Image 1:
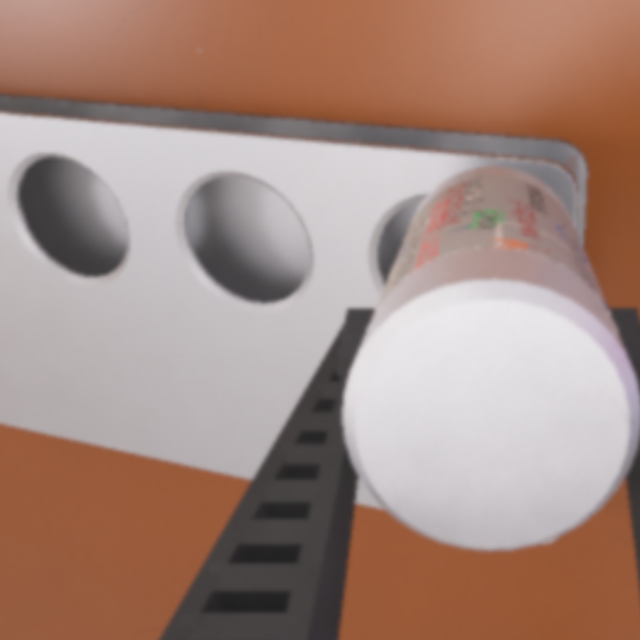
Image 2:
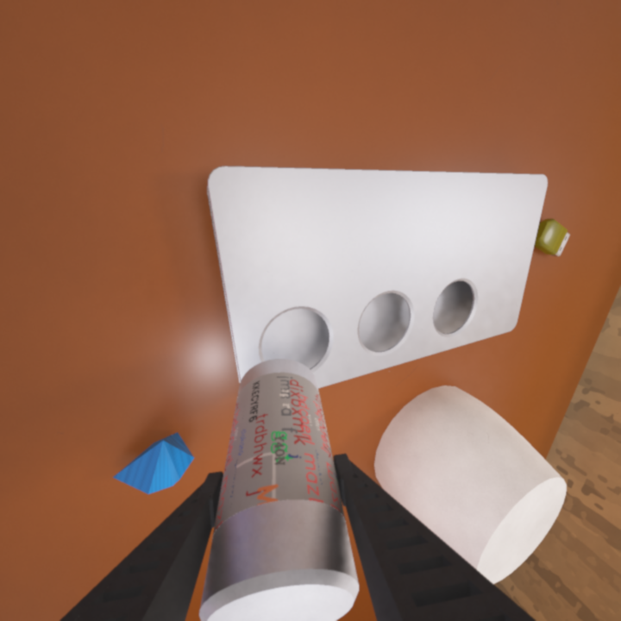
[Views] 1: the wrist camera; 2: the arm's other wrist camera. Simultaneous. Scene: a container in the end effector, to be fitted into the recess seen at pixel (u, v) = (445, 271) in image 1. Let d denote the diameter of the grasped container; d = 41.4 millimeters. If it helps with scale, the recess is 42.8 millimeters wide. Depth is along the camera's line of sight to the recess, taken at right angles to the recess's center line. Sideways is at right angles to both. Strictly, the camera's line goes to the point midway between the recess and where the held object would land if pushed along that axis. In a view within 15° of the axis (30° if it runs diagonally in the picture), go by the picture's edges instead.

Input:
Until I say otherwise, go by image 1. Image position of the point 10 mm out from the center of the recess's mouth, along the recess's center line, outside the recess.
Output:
(433, 288)

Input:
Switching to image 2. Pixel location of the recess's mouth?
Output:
(298, 344)

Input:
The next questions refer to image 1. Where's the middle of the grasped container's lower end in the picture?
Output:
(492, 246)

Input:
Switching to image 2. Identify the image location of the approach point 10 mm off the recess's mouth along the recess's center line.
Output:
(304, 351)

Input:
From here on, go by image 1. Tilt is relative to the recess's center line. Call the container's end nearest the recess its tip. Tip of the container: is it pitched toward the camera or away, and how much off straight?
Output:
Away, 15.5°

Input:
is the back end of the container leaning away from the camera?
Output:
no

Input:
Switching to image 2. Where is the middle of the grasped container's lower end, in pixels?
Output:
(278, 387)

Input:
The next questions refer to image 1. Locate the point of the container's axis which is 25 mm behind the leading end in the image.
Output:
(492, 282)

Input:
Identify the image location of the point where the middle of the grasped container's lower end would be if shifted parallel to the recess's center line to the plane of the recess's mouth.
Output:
(505, 225)

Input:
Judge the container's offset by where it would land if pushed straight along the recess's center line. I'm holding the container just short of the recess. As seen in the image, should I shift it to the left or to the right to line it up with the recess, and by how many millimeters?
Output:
To the left, 7 mm

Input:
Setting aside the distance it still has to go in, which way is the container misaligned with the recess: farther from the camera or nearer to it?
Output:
Nearer

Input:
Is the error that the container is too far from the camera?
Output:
No

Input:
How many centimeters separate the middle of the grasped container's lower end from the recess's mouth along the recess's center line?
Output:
1.3 cm

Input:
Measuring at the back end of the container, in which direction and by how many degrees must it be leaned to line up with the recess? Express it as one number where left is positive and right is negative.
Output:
+8.5°

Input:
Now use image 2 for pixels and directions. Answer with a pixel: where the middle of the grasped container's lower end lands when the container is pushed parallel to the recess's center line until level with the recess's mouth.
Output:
(272, 375)

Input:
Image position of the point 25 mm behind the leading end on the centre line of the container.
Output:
(279, 426)
